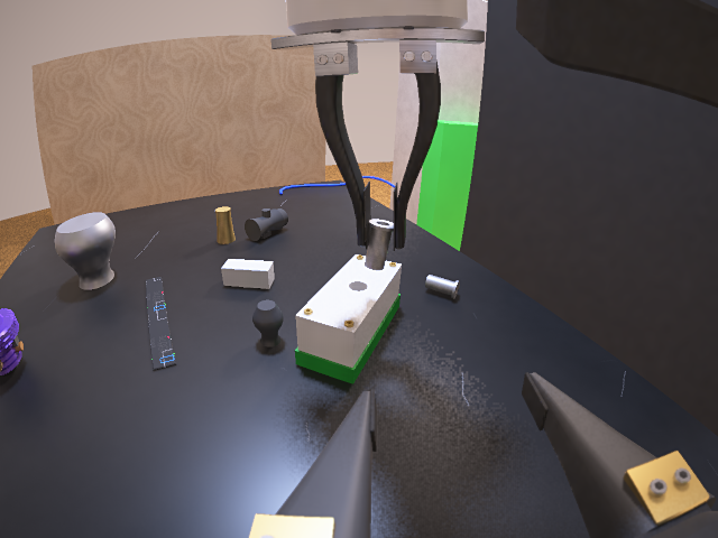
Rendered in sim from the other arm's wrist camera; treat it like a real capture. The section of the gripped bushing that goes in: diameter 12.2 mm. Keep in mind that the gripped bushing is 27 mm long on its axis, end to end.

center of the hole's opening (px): (358, 286)
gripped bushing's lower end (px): (374, 266)
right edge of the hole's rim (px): (367, 286)
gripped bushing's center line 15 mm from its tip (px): (378, 243)
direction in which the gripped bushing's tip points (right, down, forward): [-0.17, 0.91, 0.38]
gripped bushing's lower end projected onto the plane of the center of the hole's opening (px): (371, 298)
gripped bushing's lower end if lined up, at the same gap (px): (359, 254)
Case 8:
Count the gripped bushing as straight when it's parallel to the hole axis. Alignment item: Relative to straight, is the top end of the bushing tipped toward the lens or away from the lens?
The top end is tipped 6° away from the lens.
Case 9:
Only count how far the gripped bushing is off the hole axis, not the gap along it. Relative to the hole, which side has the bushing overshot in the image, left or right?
Right
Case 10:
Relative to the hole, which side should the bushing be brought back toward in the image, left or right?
Left
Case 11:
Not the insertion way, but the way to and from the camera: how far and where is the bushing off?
15 mm too close to the camera
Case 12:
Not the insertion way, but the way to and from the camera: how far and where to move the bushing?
15 mm farther from the camera
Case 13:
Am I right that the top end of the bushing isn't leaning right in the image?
No
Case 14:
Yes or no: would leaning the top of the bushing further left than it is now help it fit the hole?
yes
